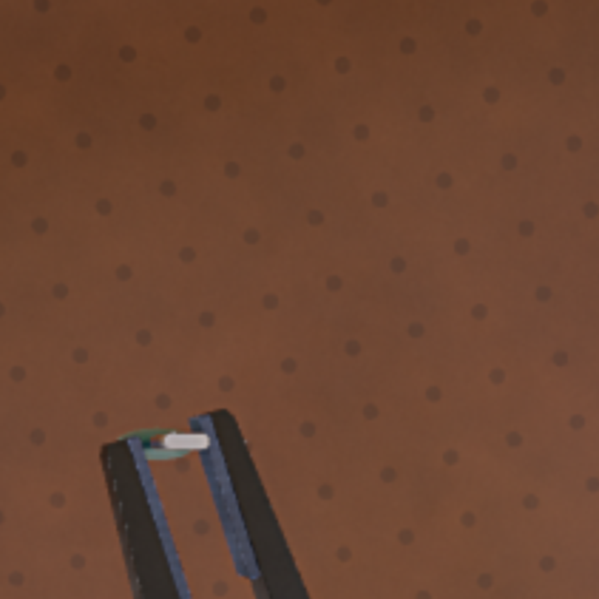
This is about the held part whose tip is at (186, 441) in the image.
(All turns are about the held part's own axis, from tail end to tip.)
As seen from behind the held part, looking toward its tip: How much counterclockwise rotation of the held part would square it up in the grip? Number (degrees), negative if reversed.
-18

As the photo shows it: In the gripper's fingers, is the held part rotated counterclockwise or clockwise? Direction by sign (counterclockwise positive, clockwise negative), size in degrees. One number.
-18
